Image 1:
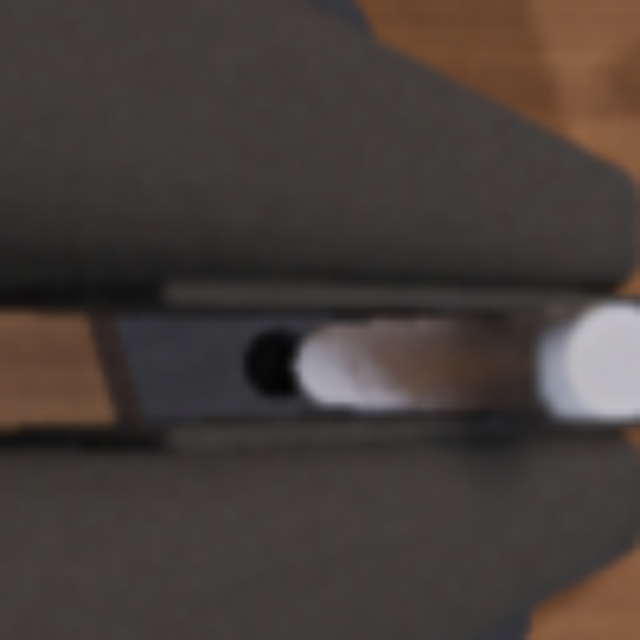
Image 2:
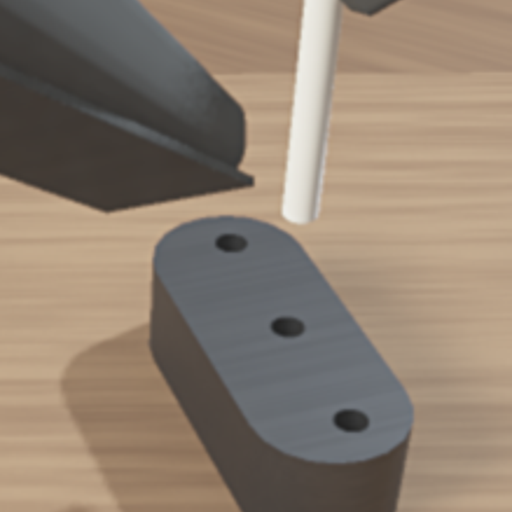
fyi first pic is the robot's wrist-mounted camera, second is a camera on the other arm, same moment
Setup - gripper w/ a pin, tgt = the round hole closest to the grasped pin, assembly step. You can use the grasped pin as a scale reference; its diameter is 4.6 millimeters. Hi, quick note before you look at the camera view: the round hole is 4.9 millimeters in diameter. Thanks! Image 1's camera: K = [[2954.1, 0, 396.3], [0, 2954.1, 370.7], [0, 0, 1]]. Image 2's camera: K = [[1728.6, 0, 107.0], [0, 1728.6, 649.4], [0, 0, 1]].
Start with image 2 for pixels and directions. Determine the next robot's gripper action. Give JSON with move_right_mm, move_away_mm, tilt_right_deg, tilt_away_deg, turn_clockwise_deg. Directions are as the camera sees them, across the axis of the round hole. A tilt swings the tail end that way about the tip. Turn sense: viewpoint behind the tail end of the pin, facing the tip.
{"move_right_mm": 0.0, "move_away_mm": 0.0, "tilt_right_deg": 0, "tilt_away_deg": 0, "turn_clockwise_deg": 0}
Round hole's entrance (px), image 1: (278, 364)
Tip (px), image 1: (336, 365)
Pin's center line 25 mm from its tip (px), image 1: (434, 364)
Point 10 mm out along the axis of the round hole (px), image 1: (308, 364)
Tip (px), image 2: (300, 212)
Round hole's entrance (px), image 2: (287, 327)
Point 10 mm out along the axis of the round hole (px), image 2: (294, 266)
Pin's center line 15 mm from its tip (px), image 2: (312, 109)
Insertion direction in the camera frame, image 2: [-0.01, 0.67, 0.74]
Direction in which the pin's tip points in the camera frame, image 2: [-0.02, 0.67, 0.74]
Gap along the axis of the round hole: 18 mm
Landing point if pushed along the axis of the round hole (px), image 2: (287, 327)
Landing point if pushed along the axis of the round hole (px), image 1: (279, 364)
